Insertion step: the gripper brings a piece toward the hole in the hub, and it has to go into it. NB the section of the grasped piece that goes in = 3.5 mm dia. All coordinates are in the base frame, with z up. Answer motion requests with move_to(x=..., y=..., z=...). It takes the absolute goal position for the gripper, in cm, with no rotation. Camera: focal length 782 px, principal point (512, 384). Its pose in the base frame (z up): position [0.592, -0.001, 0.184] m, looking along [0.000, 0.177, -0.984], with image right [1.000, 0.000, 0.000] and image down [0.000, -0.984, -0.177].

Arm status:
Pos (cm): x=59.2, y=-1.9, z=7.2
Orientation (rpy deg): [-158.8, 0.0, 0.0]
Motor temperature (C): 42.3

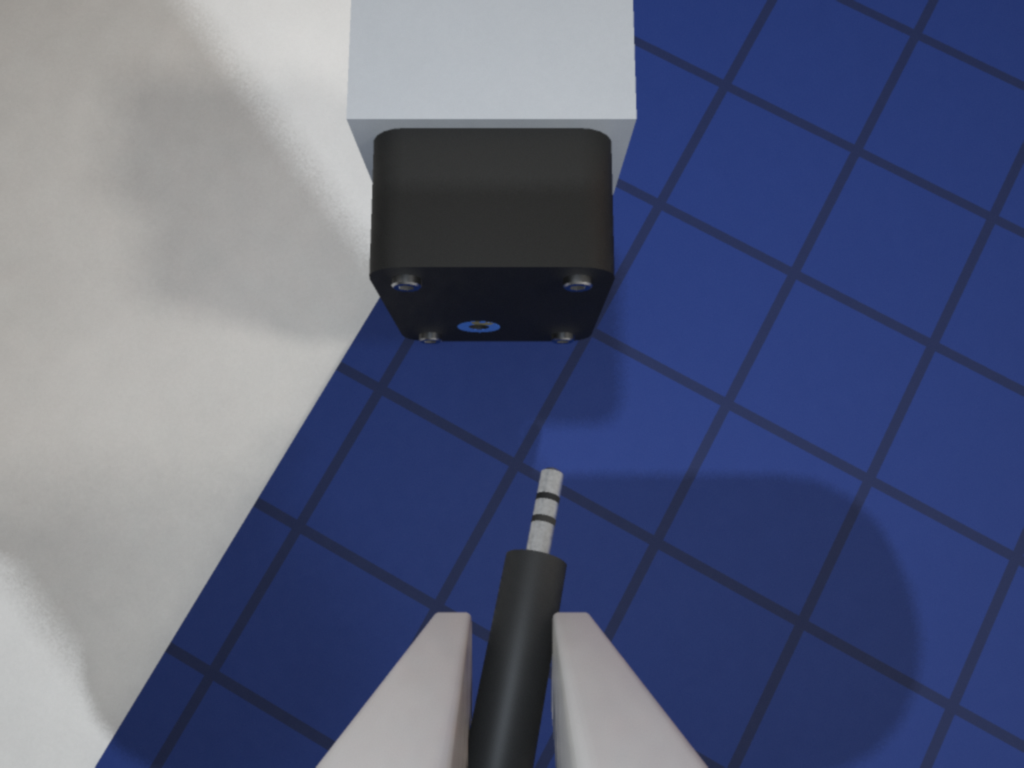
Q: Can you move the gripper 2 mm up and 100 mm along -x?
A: move_to(x=49.2, y=-1.9, z=7.4)
